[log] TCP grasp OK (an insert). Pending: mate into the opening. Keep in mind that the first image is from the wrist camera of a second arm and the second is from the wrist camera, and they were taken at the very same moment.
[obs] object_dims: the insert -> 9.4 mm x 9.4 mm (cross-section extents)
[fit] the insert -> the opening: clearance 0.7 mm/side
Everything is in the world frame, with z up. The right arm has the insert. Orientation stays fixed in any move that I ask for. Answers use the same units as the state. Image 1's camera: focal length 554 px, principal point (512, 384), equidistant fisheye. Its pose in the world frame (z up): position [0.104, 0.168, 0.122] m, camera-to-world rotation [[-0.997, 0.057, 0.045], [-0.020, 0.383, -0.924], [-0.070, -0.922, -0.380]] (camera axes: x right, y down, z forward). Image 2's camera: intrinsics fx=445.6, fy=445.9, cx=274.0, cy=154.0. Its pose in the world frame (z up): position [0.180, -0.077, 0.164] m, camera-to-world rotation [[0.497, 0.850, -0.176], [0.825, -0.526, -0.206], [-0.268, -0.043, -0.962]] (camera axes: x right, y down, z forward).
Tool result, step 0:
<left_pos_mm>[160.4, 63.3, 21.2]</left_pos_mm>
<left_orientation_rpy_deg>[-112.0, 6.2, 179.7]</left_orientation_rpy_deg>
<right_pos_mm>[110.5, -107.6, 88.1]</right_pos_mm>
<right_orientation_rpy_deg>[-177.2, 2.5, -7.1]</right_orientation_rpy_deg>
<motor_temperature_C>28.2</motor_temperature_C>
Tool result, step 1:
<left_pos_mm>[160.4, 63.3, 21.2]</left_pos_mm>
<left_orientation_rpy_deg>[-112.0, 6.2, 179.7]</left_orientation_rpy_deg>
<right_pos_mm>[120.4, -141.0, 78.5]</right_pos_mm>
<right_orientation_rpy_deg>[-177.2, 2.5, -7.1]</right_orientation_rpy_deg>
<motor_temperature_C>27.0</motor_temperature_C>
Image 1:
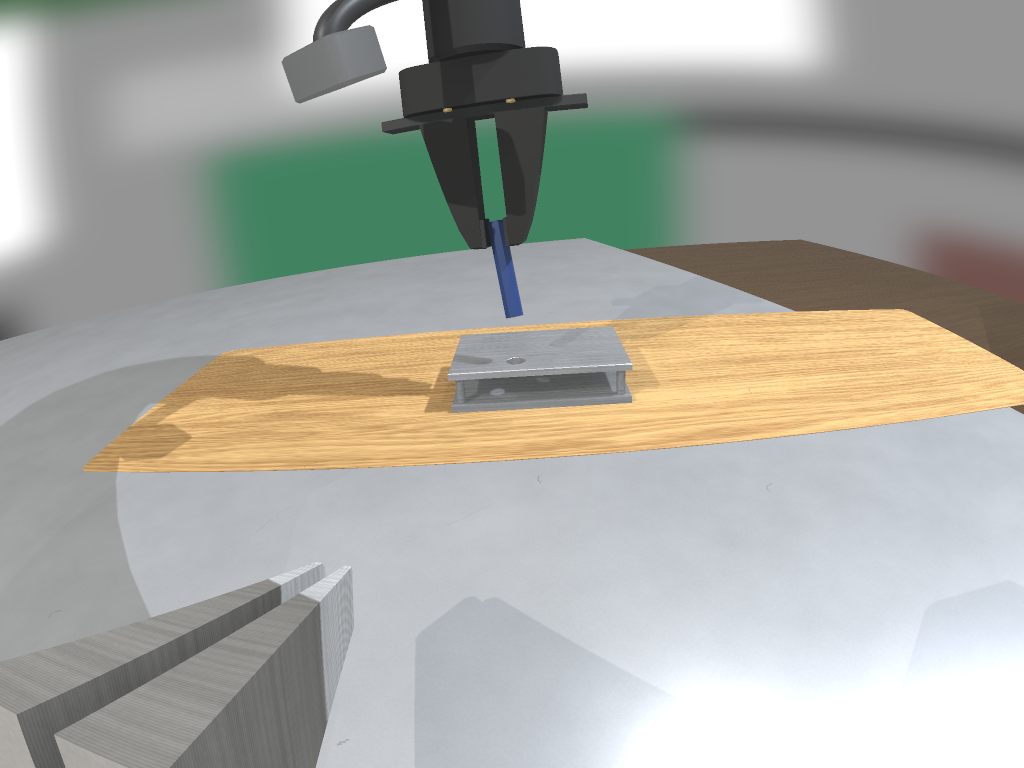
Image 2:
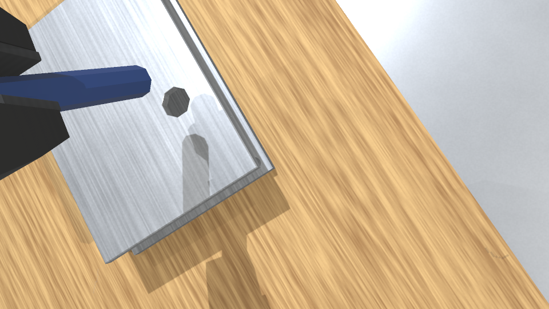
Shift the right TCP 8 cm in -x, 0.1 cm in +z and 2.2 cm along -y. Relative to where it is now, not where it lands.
[-80.0, -22.0, 1.0]
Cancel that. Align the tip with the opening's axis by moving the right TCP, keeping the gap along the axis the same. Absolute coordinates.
[121.5, -143.6, 78.5]
